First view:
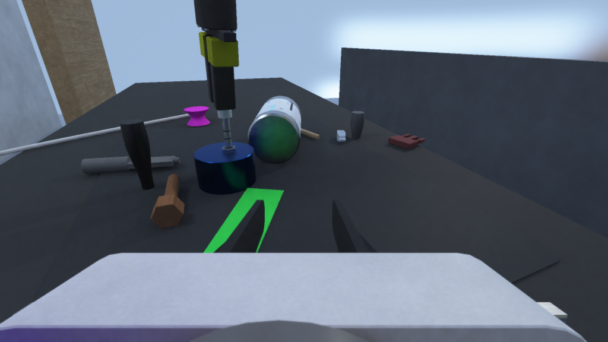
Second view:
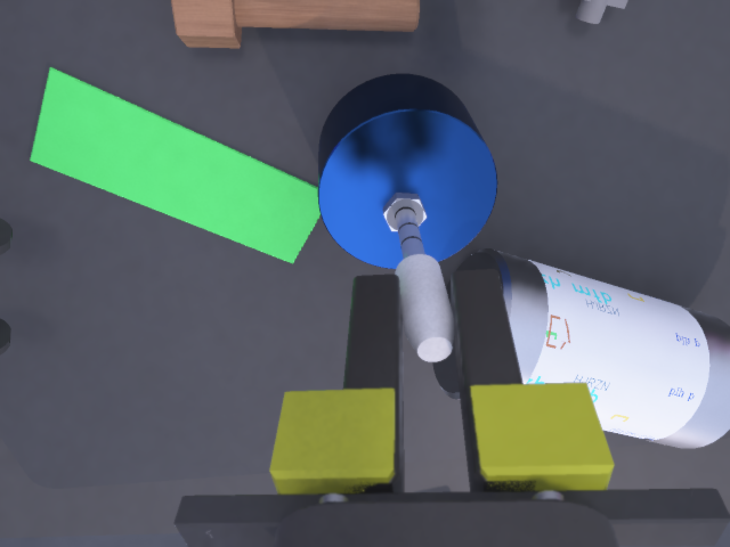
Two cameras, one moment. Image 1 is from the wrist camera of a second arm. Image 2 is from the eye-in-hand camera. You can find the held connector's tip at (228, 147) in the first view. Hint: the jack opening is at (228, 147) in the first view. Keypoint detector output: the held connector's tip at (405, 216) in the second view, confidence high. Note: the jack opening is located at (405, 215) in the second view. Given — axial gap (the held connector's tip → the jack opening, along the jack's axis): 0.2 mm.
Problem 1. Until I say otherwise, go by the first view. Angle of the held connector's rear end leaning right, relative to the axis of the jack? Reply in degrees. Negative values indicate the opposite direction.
0
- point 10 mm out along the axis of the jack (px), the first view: (227, 137)
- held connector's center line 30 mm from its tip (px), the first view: (225, 116)
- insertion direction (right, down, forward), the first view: [0.00, 0.91, 0.42]
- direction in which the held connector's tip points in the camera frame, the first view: [0.00, 0.91, 0.42]
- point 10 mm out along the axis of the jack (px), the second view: (409, 232)
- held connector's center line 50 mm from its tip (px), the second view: (428, 321)
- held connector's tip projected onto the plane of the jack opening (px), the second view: (405, 215)
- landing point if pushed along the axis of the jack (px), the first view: (228, 147)
